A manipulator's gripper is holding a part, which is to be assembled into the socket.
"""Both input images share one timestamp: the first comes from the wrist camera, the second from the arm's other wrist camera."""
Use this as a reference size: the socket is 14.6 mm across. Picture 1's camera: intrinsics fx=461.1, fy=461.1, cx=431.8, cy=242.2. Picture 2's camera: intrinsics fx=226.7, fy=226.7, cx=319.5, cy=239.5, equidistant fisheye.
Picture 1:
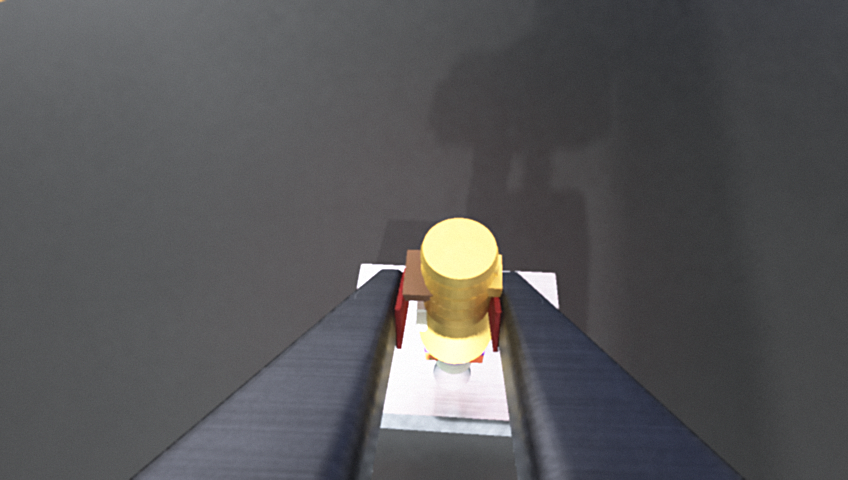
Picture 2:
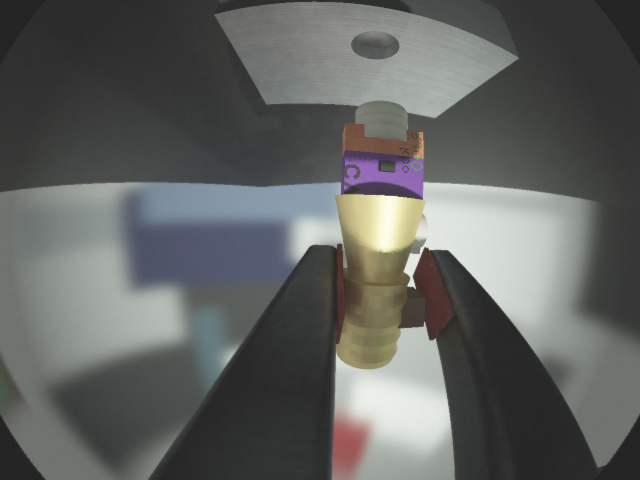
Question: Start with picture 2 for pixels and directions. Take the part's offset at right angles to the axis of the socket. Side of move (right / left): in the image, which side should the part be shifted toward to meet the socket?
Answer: Left

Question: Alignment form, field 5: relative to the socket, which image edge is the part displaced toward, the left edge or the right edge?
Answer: Right edge

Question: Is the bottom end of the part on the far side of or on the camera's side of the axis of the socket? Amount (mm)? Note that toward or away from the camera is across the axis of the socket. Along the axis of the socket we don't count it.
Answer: 4.1 mm to the camera's side

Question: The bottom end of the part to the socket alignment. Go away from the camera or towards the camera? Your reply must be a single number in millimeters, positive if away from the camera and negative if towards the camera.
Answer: 4.1
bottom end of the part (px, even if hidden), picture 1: [453, 356]
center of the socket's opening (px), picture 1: [452, 371]
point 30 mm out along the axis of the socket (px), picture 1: [453, 339]
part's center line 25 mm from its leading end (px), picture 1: [455, 323]
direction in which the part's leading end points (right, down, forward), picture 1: [0.02, 0.58, 0.81]
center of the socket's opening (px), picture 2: [375, 46]
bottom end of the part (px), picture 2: [381, 111]
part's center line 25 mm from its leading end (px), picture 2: [379, 210]
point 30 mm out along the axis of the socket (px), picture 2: [378, 131]
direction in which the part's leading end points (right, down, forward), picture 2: [0.04, -0.99, -0.14]
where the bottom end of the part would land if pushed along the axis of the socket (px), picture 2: [377, 37]
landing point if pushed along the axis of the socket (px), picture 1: [452, 381]
